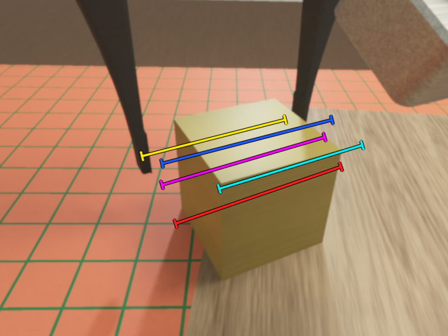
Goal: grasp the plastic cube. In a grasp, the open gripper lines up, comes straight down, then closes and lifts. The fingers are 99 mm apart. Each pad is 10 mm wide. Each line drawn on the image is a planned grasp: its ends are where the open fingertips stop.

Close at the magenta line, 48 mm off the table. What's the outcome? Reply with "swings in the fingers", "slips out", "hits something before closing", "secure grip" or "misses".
secure grip
